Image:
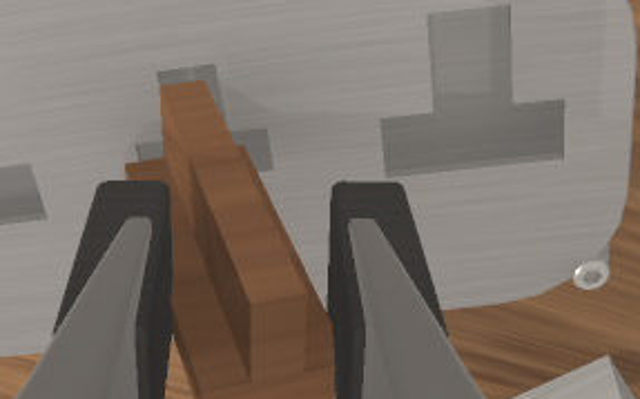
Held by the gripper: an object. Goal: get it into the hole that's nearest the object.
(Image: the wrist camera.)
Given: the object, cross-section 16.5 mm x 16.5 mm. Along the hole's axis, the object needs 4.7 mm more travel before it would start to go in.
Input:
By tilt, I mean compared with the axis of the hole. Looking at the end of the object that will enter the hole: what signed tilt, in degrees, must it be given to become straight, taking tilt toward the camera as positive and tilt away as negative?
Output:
3°
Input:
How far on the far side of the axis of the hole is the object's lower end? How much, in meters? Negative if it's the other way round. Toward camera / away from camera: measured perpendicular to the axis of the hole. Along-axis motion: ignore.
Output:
-0.0011
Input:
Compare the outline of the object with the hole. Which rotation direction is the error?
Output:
Clockwise
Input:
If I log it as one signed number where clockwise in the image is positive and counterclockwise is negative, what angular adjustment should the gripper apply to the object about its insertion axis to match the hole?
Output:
-9°
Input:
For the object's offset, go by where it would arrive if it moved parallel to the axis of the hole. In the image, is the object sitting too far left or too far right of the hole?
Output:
Left
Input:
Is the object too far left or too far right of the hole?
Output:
left
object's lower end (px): (183, 136)
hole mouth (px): (197, 124)
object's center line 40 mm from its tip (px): (266, 332)
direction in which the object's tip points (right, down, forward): [-0.27, -0.61, 0.74]
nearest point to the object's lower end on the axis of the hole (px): (196, 143)
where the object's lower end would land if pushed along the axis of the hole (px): (185, 116)
